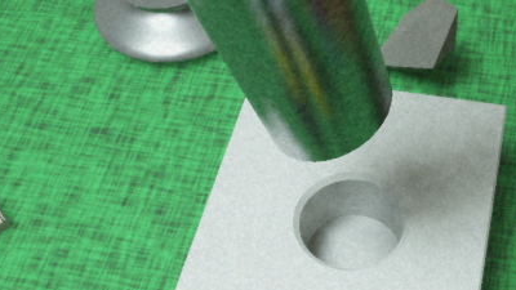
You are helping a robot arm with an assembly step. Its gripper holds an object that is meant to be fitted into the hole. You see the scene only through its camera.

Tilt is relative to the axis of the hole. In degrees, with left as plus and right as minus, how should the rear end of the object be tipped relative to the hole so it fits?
-15.6°

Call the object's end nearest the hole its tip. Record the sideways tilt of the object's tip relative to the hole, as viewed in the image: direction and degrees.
Right, 15.6°

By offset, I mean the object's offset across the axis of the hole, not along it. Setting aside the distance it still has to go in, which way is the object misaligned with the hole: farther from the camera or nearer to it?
Farther

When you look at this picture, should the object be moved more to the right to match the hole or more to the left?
right

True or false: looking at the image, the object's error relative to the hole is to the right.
False
